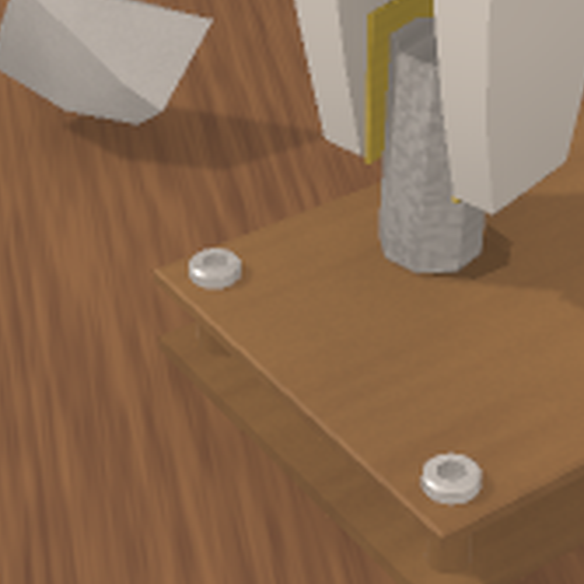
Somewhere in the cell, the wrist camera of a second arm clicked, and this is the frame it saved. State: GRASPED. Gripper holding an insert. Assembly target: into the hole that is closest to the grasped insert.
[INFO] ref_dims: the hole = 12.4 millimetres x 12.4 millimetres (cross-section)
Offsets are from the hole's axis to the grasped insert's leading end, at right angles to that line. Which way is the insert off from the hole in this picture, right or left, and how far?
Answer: Left, 4 mm
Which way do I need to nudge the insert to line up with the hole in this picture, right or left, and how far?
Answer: Right, 4 mm
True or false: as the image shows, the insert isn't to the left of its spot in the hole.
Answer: False
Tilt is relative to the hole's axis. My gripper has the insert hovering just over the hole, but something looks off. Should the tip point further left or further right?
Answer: Further right.
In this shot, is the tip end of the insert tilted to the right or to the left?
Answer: It's tilted to the left.
